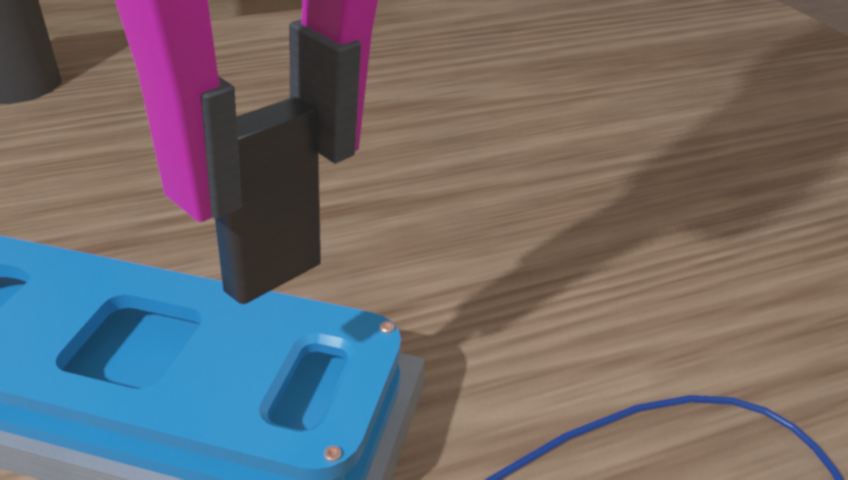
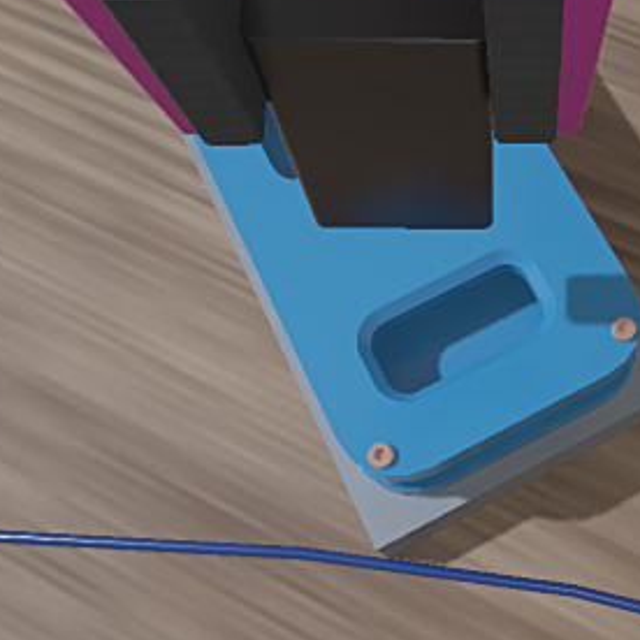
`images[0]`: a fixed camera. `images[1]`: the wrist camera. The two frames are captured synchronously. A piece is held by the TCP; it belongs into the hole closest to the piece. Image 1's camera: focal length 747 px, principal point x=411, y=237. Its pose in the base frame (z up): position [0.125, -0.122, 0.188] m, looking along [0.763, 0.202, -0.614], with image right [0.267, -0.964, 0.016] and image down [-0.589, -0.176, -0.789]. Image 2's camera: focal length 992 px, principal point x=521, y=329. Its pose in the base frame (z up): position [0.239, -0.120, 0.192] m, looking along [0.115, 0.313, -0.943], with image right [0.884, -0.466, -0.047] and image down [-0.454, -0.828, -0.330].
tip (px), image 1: x=273, y=276
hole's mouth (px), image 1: x=308, y=379
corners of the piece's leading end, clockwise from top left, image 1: x=220, y=289, x=301, y=248, x=323, y=263, x=242, y=307
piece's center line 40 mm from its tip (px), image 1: x=263, y=127
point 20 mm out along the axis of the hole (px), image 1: x=303, y=326
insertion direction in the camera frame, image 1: [-0.02, 0.79, 0.61]
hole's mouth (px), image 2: x=456, y=323
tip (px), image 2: x=405, y=201
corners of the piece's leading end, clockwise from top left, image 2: x=318, y=172, x=494, y=174, x=493, y=230, x=314, y=229
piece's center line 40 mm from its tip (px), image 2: x=369, y=18
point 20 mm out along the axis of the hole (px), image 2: x=442, y=279
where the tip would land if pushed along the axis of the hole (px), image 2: x=437, y=294
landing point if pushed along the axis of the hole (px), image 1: x=286, y=375

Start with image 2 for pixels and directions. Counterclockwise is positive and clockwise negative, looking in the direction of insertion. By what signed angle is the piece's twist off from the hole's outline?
-28°

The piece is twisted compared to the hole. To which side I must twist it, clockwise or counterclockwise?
Counterclockwise

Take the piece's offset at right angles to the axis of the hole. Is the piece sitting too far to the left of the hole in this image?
Yes

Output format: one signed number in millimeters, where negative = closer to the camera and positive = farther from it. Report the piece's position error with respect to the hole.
6

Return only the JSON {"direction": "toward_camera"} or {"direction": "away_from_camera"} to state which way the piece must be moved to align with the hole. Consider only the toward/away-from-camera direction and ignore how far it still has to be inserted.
{"direction": "toward_camera"}

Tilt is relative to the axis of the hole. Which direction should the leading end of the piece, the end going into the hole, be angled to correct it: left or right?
right

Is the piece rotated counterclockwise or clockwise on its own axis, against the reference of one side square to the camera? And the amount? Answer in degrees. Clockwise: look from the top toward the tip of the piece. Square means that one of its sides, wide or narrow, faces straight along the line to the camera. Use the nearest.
clockwise, 12 deg

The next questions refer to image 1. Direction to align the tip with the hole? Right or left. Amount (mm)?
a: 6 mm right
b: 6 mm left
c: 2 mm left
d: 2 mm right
a

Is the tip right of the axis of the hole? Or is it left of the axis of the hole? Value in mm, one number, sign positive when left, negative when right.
6
